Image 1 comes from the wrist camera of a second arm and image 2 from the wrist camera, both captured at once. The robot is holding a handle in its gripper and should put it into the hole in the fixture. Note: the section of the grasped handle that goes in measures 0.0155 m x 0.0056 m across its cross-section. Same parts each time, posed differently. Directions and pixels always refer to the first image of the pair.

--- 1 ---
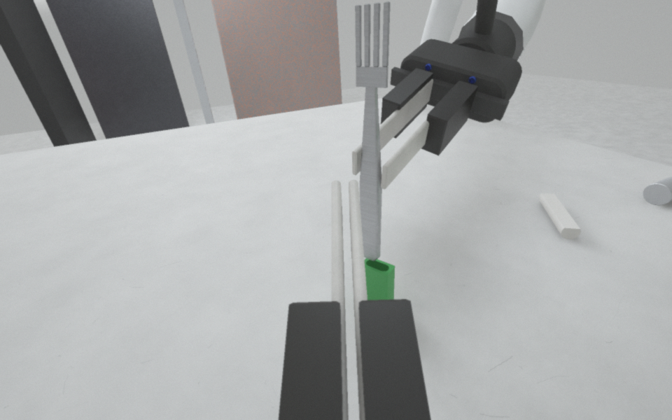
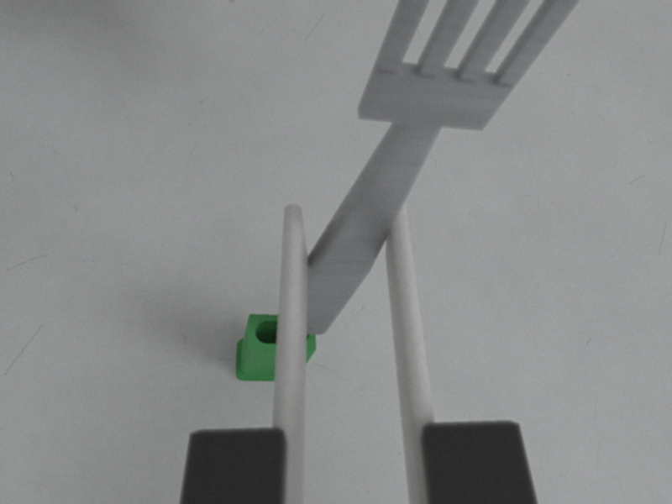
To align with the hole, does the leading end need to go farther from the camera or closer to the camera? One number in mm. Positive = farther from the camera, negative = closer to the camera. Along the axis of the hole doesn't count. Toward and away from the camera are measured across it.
-2.9

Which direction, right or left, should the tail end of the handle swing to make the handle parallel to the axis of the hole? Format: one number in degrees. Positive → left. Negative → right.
1

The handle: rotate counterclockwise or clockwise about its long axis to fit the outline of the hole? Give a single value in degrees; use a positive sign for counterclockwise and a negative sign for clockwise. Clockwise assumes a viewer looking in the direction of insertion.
0
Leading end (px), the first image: (370, 257)

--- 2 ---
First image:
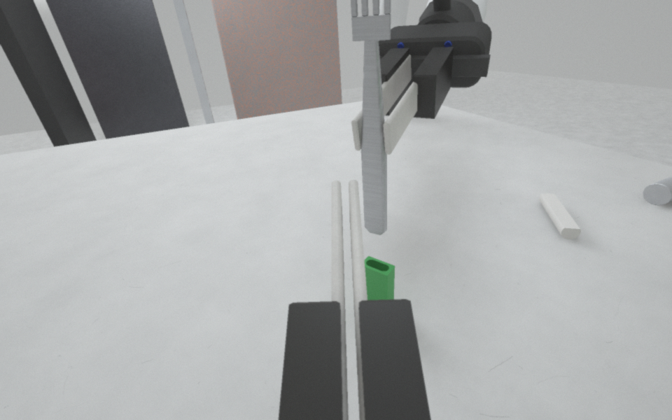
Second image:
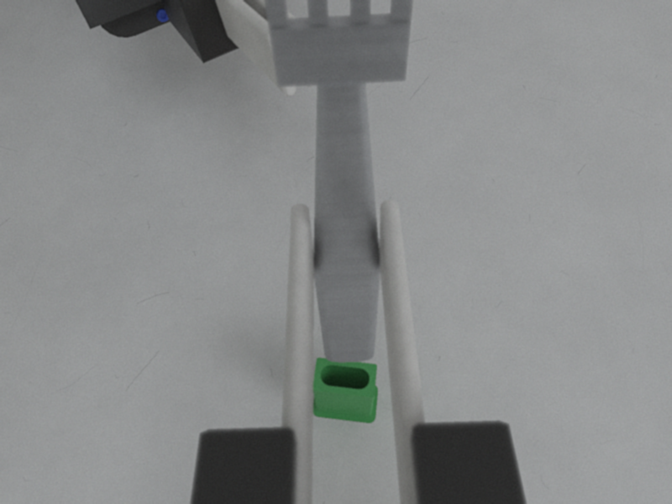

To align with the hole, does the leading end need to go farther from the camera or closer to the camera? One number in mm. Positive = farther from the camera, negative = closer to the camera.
-1.3

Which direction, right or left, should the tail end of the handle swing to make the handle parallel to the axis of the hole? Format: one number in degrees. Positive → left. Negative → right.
-1

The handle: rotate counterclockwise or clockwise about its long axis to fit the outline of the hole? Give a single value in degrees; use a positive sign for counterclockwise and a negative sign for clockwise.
-8
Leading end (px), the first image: (375, 232)
